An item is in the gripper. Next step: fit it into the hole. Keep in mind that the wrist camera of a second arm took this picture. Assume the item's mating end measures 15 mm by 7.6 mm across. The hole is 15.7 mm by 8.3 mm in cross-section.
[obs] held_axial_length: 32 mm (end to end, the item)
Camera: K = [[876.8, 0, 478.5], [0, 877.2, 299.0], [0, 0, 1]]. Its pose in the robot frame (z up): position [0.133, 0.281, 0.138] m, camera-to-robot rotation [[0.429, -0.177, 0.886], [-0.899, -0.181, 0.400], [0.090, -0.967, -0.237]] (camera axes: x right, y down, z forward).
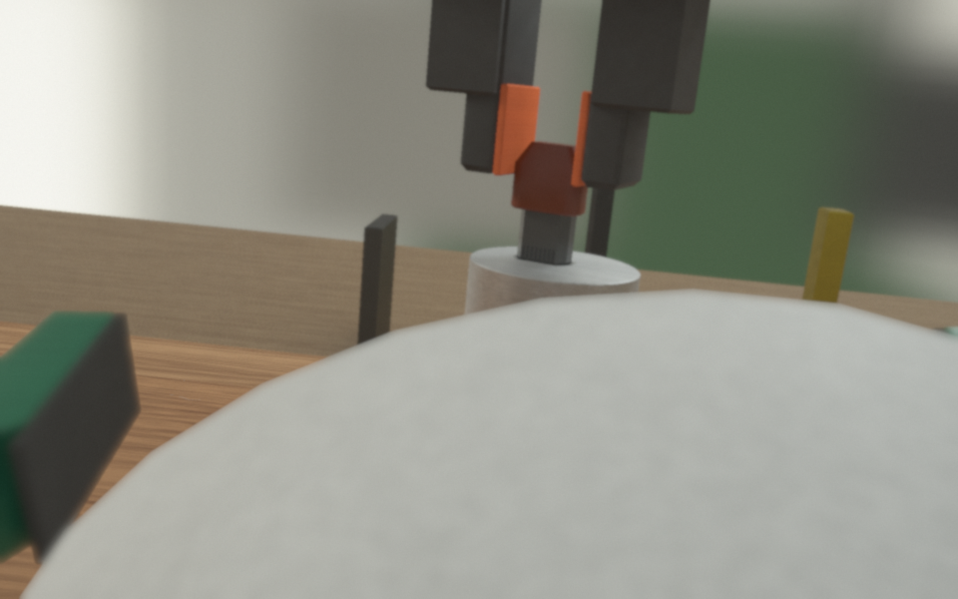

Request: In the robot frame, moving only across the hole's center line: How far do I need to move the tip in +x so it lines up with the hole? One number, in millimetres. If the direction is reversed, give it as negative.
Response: 0.3
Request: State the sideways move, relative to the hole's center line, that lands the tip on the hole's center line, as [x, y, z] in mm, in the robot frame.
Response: [0.3, 0.0, 0.0]
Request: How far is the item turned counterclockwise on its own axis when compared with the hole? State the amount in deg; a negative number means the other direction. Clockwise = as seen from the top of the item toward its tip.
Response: 0
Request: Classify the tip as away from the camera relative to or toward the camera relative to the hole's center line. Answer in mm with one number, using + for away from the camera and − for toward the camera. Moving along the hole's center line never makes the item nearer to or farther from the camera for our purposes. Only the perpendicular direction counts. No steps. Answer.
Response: -0.2
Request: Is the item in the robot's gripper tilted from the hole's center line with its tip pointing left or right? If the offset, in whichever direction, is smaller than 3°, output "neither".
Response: neither
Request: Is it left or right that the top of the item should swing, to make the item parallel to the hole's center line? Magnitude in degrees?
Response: 0°
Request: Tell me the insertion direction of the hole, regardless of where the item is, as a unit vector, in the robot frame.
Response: [0.00, 0.00, -1.00]
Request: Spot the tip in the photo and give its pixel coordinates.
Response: (542, 259)
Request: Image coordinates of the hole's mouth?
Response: (542, 260)
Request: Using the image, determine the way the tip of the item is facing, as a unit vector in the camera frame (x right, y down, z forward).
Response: [-0.09, 0.97, 0.24]
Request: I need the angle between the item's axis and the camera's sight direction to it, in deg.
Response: 79°
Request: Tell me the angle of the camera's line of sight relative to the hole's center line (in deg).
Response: 79°
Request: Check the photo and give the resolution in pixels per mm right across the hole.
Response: 3.5
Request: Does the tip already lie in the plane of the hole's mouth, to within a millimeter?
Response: Yes
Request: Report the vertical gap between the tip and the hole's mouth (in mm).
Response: 0.2 mm
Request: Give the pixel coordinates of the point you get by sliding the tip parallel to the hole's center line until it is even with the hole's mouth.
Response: (542, 260)
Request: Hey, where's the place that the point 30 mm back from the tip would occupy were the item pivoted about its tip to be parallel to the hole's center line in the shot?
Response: (553, 152)
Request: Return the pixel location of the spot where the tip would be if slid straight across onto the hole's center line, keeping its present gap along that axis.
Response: (542, 259)
